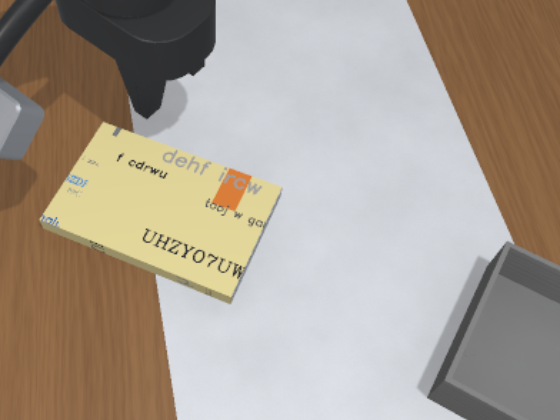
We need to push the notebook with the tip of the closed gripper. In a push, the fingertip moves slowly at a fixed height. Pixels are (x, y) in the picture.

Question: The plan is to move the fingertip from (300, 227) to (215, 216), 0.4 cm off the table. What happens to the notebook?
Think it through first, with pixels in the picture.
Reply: In the picture, it goes mostly left.
The center of mass is at (163, 207).
The push's line passes through the center of mass.
Pushing left, through the center of mass, slides it with almost no turn.
Answer: It slides along with almost no turn.
